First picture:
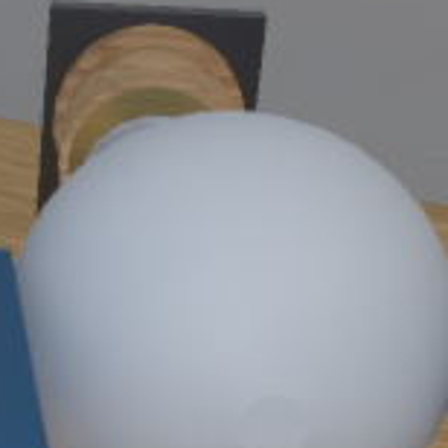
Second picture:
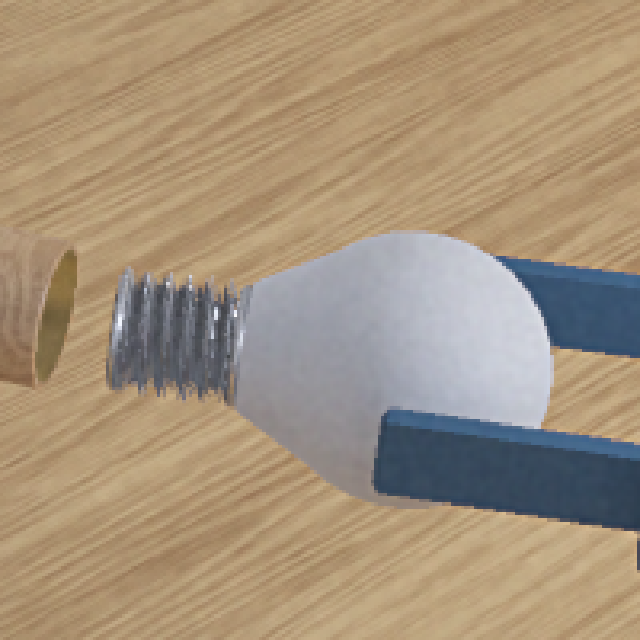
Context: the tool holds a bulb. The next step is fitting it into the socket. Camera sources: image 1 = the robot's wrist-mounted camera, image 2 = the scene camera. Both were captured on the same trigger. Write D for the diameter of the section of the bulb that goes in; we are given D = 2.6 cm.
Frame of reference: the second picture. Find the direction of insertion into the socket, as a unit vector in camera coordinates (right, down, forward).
[-0.93, -0.22, 0.30]

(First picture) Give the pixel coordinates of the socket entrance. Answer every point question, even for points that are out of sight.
(150, 167)

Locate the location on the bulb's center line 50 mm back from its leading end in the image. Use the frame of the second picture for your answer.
(366, 364)

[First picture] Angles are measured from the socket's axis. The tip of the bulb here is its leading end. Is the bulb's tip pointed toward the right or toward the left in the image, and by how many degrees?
Toward the left, 8°

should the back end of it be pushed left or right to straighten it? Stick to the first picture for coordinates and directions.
left

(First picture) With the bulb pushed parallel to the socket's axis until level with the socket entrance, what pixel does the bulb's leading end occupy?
(152, 168)

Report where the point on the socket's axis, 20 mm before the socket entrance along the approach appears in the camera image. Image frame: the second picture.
(152, 337)

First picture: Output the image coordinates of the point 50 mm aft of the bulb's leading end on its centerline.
(212, 305)

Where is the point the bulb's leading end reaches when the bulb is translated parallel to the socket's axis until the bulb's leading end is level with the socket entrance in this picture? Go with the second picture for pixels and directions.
(57, 315)

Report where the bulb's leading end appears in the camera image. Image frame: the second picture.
(115, 328)

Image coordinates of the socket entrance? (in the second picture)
(56, 315)

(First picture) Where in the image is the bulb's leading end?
(153, 190)

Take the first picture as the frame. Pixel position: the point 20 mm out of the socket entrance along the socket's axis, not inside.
(152, 204)

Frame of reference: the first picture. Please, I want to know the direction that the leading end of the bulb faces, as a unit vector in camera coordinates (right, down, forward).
[0.04, -0.36, 0.93]

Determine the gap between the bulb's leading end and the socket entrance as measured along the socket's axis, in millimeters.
12 mm

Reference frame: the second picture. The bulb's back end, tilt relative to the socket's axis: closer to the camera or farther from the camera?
farther
